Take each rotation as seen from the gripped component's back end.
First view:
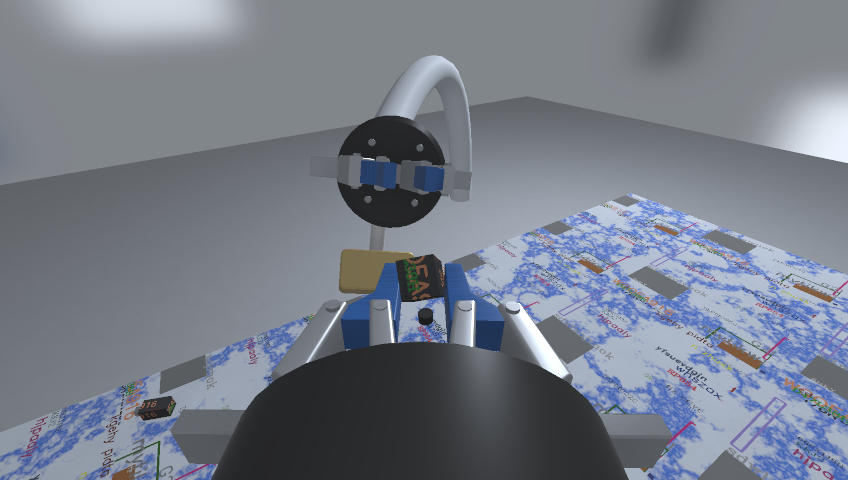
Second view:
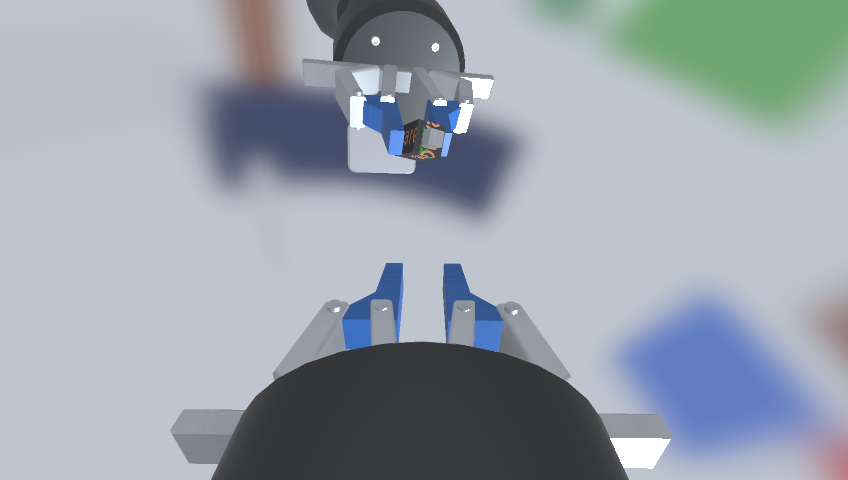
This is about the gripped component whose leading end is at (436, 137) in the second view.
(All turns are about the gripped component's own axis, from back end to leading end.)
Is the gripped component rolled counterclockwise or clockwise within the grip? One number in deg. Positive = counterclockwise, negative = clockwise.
+10
